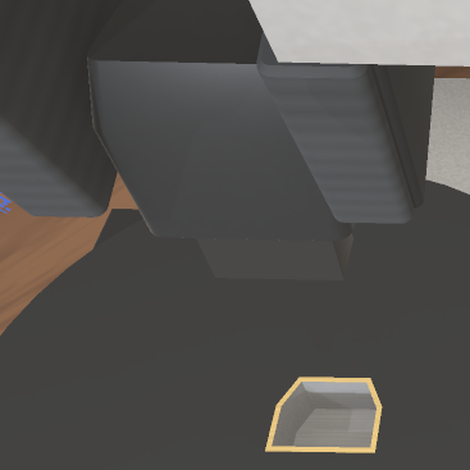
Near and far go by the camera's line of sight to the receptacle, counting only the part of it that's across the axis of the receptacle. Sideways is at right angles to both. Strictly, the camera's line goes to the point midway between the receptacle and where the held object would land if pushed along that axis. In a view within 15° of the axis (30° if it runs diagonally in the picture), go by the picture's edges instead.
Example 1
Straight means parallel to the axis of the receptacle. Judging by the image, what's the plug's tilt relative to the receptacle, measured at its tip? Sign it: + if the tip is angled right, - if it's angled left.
-1.7°
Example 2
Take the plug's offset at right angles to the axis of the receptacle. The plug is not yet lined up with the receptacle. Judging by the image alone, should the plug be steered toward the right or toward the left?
Toward the left
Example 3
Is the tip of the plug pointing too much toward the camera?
Yes
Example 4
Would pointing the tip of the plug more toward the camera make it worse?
Yes
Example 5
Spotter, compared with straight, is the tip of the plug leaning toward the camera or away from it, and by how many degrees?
Toward the camera, 2.4°
